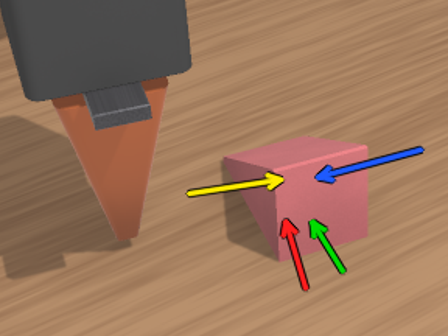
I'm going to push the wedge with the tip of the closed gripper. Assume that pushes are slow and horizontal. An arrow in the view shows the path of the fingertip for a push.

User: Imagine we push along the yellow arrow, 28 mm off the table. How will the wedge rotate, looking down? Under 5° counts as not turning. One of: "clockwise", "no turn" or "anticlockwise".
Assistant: anticlockwise
